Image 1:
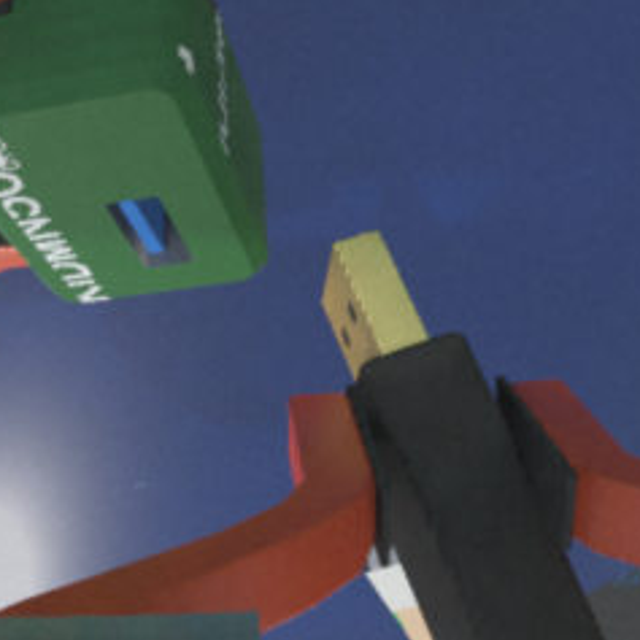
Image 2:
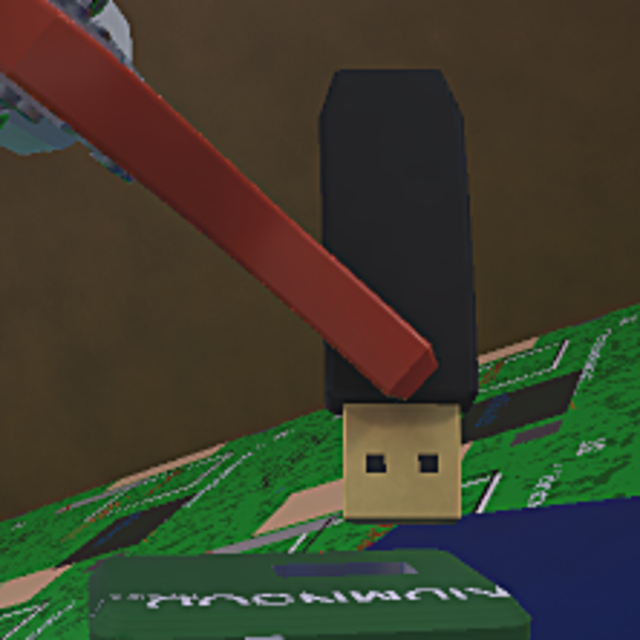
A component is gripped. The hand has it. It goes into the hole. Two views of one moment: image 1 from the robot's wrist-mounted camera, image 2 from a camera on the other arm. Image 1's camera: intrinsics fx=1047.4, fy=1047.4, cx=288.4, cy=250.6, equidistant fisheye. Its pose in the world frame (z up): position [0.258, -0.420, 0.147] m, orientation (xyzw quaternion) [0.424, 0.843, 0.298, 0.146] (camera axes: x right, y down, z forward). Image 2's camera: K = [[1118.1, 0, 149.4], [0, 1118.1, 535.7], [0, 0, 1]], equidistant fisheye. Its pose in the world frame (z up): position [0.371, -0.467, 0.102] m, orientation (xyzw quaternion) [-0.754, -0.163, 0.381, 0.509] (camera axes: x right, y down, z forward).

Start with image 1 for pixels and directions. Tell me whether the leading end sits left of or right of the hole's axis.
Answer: Right
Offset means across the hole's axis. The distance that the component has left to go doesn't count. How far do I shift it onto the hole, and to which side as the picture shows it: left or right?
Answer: 17.7 mm to the left
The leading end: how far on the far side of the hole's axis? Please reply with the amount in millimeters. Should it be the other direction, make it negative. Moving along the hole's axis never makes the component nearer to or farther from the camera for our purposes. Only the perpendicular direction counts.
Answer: +6.8
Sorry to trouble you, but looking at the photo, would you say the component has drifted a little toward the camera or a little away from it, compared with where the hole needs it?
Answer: away
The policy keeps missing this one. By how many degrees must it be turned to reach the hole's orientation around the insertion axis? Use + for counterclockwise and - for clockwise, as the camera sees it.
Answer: 13°
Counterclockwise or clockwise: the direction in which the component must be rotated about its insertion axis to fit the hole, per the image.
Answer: counterclockwise
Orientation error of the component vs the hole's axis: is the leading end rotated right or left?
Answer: Left
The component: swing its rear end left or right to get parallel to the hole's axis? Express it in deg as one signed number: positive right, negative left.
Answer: -17
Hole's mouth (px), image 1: (151, 234)
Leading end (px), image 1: (348, 266)
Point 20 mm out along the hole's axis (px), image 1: (154, 452)
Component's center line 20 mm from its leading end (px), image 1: (433, 457)
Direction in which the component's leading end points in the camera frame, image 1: [-0.35, -0.83, 0.44]
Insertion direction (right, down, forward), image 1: [-0.07, -0.88, 0.47]
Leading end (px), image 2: (401, 522)
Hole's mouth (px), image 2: (344, 569)
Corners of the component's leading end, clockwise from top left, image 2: (342, 519), (461, 520), (457, 524), (342, 524)
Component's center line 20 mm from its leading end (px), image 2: (398, 331)
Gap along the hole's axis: 0.9 mm
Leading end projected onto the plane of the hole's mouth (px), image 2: (401, 530)
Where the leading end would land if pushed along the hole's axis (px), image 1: (347, 258)
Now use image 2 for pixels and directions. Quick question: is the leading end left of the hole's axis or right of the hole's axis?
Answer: Right
